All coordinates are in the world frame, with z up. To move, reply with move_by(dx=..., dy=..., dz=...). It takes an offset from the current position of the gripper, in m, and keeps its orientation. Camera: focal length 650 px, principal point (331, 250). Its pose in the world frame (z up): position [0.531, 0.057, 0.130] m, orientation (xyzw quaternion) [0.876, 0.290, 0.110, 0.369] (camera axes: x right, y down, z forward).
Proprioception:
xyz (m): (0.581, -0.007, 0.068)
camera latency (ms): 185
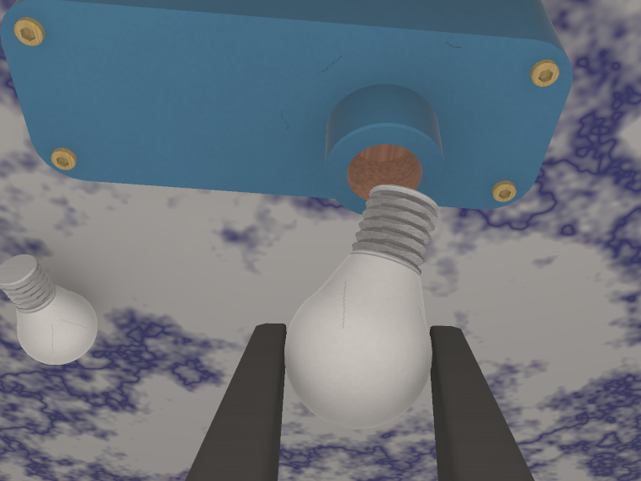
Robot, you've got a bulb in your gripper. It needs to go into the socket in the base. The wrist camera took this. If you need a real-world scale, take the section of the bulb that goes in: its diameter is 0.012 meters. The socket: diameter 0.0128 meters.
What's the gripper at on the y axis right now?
-0.007
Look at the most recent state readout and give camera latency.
185 ms
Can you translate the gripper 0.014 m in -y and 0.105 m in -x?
move_by(dx=-0.105, dy=-0.014, dz=0.000)
